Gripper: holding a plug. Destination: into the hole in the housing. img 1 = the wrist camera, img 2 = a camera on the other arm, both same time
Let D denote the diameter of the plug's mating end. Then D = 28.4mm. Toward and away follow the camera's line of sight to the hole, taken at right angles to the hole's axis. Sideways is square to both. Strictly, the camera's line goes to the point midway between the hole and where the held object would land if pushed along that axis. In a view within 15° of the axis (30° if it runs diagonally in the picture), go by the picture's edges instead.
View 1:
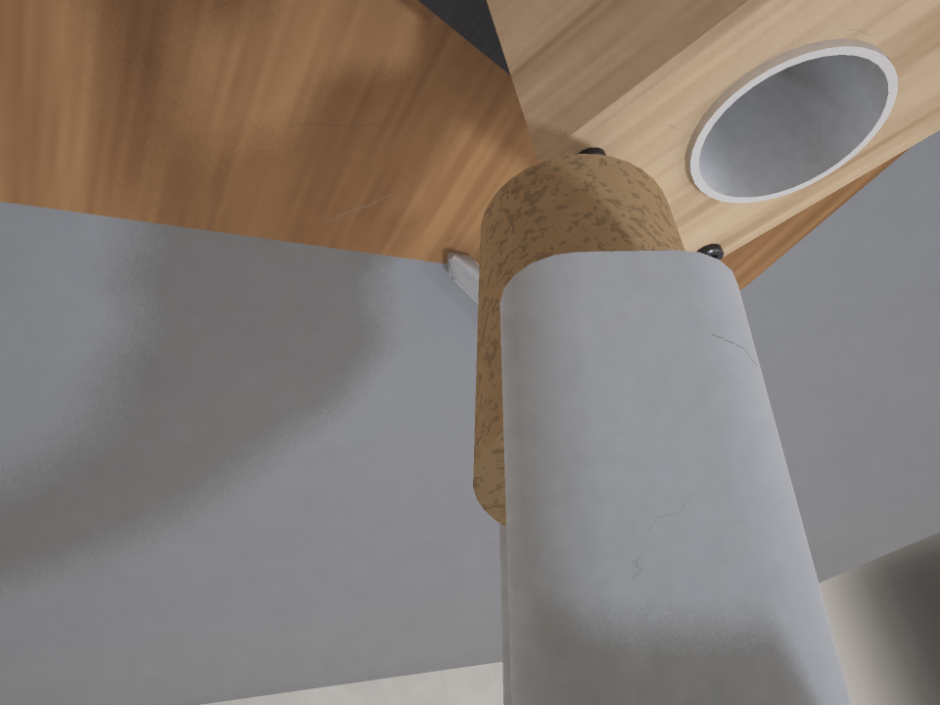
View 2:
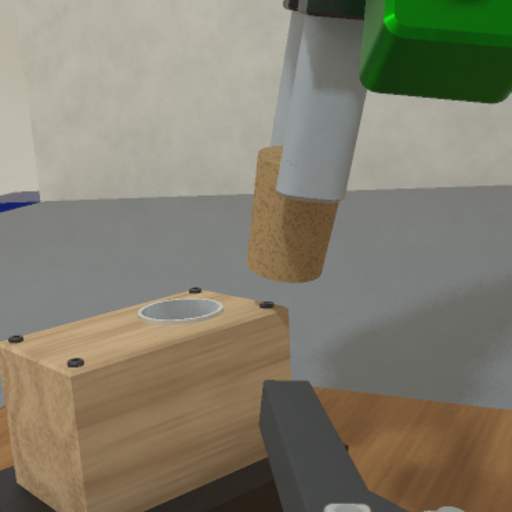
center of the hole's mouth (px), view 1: (791, 133)
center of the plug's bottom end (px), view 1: (574, 233)
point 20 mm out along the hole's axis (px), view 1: (846, 232)
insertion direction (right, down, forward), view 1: [-0.20, -0.85, 0.49]
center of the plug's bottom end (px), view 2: (283, 267)
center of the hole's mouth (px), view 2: (180, 308)
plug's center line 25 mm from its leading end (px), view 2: (295, 201)
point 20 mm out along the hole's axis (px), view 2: (176, 256)
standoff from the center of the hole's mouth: 13.5 mm
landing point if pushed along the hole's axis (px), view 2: (285, 303)
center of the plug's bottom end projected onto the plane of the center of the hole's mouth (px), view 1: (550, 163)
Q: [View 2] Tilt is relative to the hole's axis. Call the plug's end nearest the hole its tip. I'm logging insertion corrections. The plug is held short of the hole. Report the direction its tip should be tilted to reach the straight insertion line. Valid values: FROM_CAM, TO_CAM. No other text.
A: TO_CAM
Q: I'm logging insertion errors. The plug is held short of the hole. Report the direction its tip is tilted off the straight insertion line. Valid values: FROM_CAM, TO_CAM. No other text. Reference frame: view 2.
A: FROM_CAM
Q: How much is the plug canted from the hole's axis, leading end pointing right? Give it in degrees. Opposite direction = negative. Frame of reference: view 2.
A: -10
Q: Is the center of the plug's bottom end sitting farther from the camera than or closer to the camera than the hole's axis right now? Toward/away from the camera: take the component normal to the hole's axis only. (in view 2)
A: closer
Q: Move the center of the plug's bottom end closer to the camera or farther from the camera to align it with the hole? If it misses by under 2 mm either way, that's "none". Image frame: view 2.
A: none
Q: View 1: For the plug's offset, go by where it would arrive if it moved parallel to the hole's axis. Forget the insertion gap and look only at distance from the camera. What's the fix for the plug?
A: Move it away from the camera.
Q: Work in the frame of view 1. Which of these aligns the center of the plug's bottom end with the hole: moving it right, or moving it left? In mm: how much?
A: right, 33.5 mm
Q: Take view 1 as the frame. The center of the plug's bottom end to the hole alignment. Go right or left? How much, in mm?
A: right, 33.5 mm
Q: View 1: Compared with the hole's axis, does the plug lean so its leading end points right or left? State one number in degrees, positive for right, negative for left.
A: 4
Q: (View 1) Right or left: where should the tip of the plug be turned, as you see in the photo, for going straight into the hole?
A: left
